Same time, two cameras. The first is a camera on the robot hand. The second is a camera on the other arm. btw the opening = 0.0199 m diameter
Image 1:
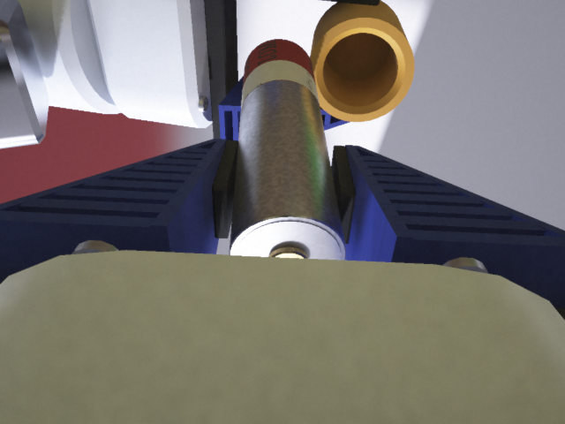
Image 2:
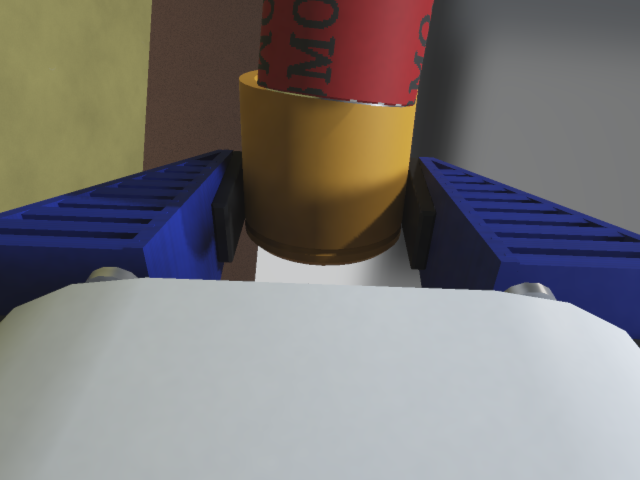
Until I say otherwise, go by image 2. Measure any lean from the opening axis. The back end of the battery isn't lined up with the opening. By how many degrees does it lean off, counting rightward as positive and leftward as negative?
+5°
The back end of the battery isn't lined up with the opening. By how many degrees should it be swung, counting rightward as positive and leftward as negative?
-5°
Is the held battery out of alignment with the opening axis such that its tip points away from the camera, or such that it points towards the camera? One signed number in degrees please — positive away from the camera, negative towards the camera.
-8
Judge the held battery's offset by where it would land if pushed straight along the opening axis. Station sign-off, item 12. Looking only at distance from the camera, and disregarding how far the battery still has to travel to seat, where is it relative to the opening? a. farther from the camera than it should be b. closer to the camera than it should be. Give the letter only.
b
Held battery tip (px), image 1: (278, 72)
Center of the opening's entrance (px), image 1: (360, 73)
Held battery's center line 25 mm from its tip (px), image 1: (281, 122)
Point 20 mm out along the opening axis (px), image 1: (363, 105)
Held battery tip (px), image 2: (335, 96)
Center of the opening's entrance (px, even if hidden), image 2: (328, 79)
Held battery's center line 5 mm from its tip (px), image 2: (341, 51)
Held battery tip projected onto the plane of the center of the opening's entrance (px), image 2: (335, 109)
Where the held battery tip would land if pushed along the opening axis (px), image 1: (279, 70)
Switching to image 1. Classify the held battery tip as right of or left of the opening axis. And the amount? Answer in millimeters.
21.5 mm left
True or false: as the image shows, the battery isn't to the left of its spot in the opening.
False
